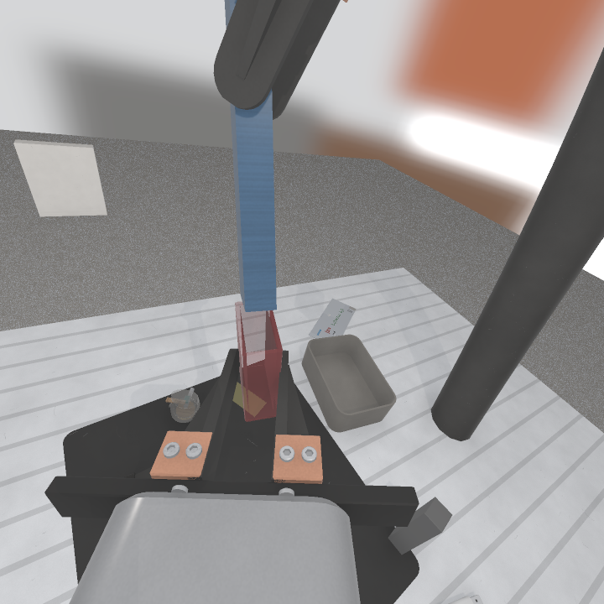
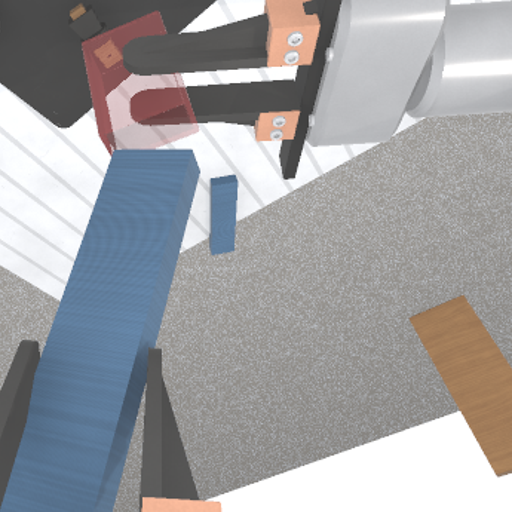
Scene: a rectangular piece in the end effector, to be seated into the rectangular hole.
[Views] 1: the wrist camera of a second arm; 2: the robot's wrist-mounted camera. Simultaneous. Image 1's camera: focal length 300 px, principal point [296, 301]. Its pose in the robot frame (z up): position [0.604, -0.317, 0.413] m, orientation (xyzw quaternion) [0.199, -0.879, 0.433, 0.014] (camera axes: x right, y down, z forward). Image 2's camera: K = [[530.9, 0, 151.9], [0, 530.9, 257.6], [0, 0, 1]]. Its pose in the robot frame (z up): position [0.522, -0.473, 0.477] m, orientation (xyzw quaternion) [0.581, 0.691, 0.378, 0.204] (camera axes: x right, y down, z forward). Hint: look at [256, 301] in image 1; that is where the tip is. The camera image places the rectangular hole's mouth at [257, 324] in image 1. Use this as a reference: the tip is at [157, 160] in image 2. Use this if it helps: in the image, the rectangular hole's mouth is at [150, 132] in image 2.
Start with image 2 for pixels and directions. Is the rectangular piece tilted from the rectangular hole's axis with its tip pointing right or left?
right

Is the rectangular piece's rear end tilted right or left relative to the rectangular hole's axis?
left

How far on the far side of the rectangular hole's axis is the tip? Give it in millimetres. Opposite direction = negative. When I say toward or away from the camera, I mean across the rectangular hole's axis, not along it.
+0.1

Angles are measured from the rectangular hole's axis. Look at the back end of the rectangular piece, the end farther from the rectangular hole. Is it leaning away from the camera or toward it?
Away

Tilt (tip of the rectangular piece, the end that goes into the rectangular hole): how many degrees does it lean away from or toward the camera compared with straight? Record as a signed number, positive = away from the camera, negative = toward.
-2°

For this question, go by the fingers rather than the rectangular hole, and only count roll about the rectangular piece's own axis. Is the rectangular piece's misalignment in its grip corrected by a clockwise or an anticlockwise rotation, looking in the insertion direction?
Clockwise

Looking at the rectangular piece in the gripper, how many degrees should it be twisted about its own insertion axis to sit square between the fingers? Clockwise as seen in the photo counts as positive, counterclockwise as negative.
20°

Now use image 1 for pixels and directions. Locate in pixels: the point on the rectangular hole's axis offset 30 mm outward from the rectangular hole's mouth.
[256, 274]

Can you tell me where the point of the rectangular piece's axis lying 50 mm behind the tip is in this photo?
[252, 183]

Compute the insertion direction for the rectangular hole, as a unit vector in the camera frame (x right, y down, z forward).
[-0.08, 0.76, 0.65]

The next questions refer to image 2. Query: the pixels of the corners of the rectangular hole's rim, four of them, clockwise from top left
[105, 135], [184, 105], [192, 129], [118, 157]

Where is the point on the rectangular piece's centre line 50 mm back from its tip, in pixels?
[121, 278]

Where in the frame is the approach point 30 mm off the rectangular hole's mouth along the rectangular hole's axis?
[165, 190]

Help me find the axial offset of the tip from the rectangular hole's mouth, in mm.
14.9 mm

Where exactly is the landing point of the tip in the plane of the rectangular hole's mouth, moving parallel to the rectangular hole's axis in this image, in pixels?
[149, 132]

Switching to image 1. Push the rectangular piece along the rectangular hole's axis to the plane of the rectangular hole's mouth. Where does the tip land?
[256, 324]

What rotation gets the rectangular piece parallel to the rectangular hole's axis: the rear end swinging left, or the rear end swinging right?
right
